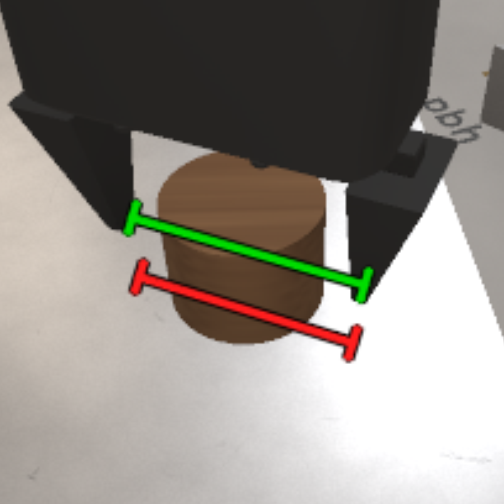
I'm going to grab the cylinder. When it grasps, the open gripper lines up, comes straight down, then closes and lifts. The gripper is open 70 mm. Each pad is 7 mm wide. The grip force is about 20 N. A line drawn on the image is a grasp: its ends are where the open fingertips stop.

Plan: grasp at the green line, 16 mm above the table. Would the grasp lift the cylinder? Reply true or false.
true
